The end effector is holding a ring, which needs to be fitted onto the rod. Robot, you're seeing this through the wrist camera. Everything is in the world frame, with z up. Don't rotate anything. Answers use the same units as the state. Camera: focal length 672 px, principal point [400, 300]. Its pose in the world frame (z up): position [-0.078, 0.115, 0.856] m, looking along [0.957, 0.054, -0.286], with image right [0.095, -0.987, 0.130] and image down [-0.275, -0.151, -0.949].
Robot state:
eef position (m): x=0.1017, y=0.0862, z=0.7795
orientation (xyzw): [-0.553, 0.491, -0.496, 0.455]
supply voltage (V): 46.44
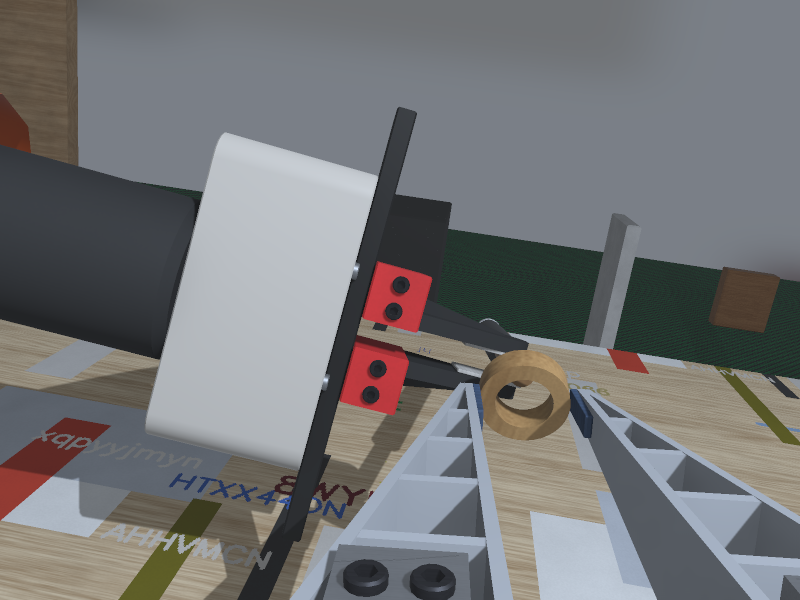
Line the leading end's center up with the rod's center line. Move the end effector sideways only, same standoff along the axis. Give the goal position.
x=0.1023, y=0.0862, z=0.7820

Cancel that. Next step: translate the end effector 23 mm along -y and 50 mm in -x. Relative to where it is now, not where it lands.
x=-0.0500, y=-0.0230, z=0.0000
